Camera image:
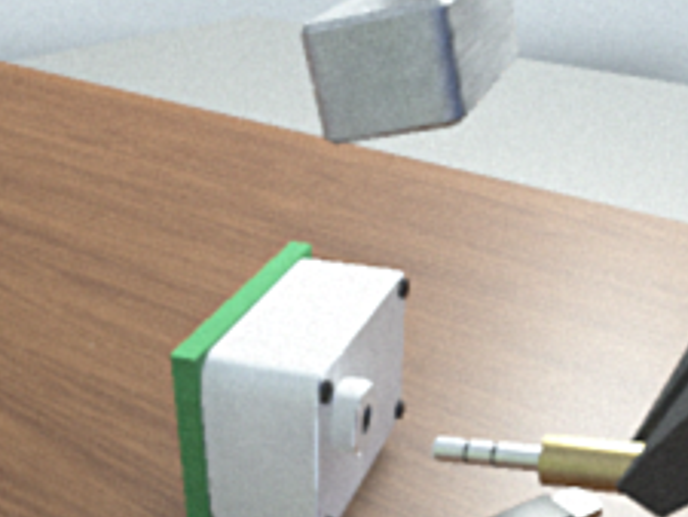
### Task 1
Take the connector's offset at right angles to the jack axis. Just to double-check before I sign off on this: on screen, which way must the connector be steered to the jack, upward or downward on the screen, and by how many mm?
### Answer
Upward, 4.7 mm
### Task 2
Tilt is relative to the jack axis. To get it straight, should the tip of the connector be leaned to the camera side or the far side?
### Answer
Lean it 8° to the camera side.
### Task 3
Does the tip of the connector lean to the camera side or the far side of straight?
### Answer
It leans to the far side, by 8°.
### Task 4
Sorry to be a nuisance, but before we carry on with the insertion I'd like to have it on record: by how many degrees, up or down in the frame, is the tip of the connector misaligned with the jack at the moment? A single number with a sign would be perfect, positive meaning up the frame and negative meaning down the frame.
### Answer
-4°
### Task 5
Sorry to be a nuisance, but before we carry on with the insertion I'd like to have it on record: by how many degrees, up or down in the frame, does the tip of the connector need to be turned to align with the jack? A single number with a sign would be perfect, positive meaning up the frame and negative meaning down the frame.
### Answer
+4°
